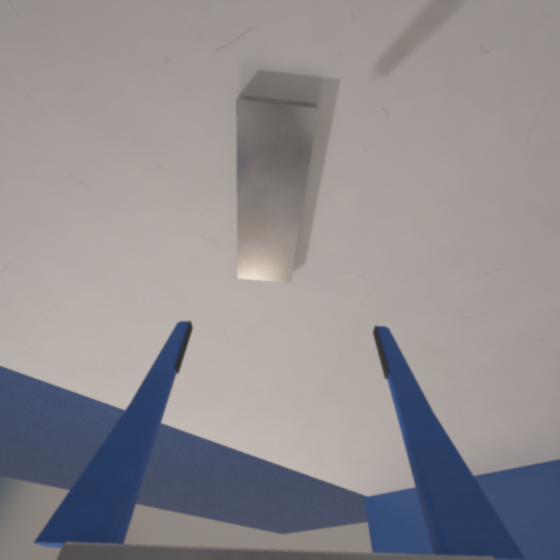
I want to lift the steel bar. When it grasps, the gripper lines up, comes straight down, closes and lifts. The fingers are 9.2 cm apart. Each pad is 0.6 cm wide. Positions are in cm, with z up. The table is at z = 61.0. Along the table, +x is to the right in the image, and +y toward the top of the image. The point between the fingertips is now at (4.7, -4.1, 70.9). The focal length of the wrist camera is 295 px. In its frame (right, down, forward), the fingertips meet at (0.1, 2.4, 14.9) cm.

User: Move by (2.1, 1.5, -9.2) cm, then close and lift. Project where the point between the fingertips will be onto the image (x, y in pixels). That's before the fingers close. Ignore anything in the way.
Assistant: (314, 210)

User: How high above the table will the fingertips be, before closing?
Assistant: 0.7 cm

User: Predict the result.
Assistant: A finger hits the steel bar on the way in.

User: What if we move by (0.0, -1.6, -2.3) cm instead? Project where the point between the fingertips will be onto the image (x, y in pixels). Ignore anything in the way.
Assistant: (283, 313)

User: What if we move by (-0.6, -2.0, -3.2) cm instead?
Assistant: (274, 306)
